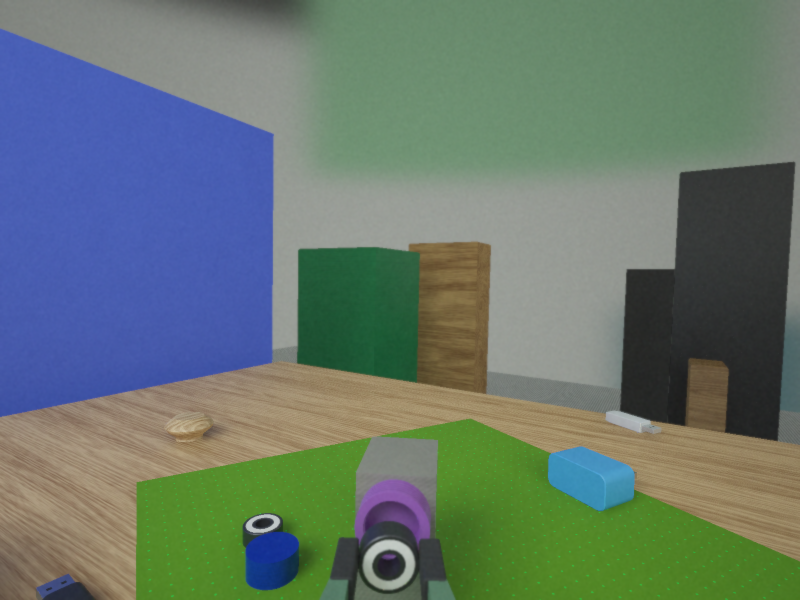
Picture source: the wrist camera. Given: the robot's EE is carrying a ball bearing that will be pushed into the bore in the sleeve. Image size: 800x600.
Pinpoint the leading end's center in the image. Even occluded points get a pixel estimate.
x=388, y=548
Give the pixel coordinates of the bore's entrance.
x=391, y=529
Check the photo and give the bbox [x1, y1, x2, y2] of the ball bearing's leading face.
[359, 521, 417, 576]
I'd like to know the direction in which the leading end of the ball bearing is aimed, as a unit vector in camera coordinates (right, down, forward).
[-0.05, -0.07, 1.00]
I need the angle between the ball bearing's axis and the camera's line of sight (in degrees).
34
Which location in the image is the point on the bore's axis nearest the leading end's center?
x=387, y=549
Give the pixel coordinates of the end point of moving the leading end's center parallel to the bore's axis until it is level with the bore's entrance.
x=392, y=529
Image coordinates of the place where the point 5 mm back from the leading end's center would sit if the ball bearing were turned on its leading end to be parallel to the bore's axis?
x=386, y=557
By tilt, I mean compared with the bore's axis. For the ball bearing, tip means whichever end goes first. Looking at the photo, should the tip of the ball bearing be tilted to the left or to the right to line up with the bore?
To the right.
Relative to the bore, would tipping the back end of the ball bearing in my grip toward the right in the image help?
No
